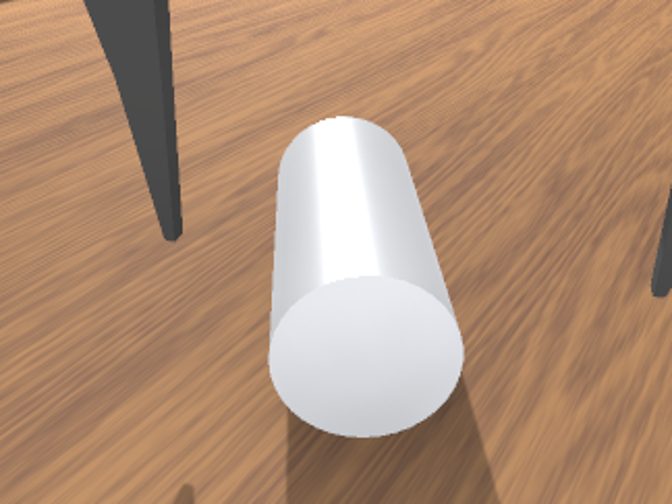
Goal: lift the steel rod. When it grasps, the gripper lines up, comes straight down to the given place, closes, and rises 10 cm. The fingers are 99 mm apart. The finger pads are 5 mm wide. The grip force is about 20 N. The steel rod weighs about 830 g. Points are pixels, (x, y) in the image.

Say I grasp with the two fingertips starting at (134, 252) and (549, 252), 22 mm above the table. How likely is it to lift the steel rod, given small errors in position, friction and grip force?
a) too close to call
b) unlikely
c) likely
a
